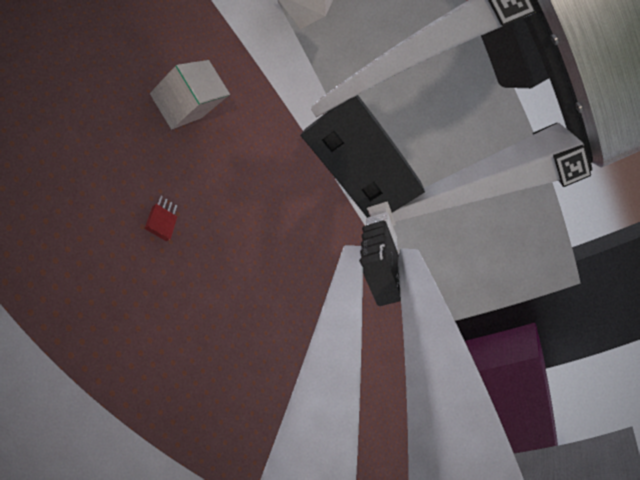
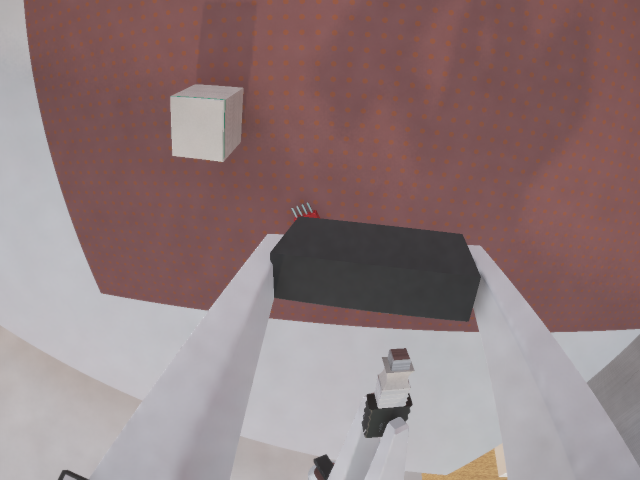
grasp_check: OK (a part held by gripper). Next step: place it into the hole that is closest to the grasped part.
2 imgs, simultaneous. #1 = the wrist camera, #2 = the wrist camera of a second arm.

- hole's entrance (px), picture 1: (372, 191)
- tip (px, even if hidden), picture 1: (381, 210)
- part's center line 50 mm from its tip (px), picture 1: (381, 281)
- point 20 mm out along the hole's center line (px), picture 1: (372, 207)
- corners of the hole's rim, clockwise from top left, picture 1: (361, 190), (373, 181), (382, 193), (370, 201)
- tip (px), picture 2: (400, 354)
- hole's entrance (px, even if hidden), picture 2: (414, 281)
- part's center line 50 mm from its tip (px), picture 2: (382, 427)
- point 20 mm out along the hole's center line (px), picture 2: (405, 327)
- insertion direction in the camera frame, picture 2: [0.04, -0.92, -0.39]
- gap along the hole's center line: 3.0 cm
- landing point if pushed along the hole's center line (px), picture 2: (413, 288)
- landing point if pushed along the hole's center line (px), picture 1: (378, 185)

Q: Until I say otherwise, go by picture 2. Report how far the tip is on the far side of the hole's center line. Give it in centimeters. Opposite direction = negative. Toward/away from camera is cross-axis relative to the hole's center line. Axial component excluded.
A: -0.5

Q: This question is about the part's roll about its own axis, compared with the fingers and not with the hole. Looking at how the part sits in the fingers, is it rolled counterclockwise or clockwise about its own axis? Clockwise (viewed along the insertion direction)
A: counterclockwise

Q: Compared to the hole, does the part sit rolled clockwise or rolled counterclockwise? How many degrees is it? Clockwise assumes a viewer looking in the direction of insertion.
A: clockwise, 15°

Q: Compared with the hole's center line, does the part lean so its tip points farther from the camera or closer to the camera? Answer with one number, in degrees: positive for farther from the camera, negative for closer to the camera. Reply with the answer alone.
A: -3

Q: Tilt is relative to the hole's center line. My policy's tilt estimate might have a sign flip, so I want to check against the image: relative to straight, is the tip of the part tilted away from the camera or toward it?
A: The tip is tilted toward the camera.
